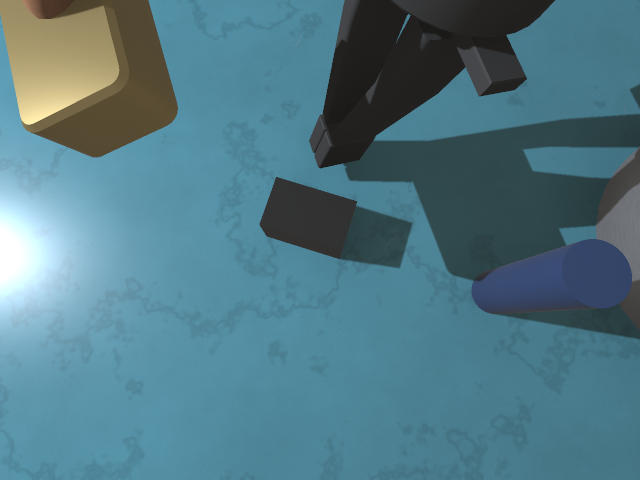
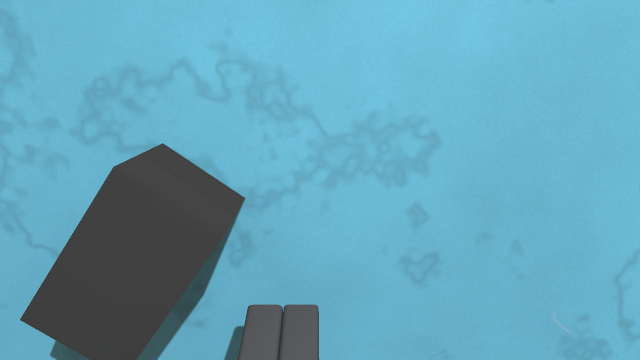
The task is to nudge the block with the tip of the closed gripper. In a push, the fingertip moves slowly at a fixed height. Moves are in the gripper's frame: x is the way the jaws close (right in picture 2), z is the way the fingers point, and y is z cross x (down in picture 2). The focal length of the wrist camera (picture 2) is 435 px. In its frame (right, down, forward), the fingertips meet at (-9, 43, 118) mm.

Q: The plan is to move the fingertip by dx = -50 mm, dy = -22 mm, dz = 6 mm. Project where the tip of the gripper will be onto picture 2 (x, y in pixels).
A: (88, 262)

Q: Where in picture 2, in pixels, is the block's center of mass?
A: (144, 252)

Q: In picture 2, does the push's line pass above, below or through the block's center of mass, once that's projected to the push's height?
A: Below it

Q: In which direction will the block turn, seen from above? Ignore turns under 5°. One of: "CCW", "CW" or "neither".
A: CW
